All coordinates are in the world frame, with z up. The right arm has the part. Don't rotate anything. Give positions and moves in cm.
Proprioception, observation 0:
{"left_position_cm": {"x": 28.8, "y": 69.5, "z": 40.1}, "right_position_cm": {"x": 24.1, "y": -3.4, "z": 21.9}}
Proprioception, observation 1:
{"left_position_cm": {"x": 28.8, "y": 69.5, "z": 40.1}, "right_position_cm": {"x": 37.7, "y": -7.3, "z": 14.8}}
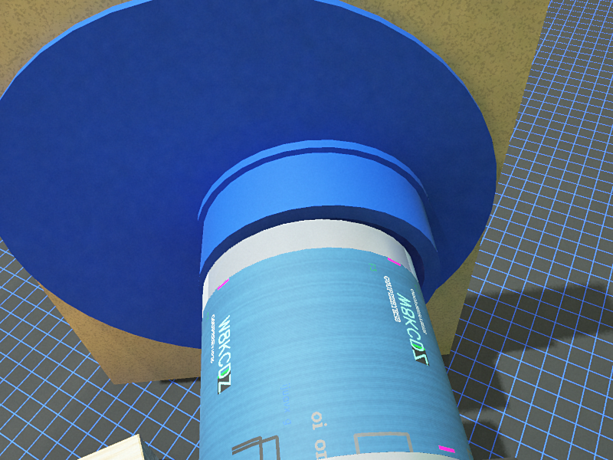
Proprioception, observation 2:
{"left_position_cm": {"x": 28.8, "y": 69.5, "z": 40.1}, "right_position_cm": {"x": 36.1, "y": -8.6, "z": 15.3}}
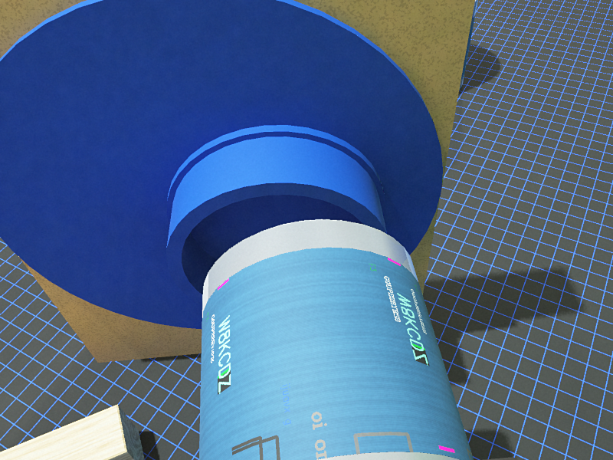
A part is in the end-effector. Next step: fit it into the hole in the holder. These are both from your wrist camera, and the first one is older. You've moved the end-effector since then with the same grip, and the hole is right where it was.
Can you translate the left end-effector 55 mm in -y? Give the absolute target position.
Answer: {"x": 28.8, "y": 64.0, "z": 40.1}
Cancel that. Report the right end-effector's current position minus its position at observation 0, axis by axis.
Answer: {"x": 12.0, "y": -5.2, "z": -6.6}
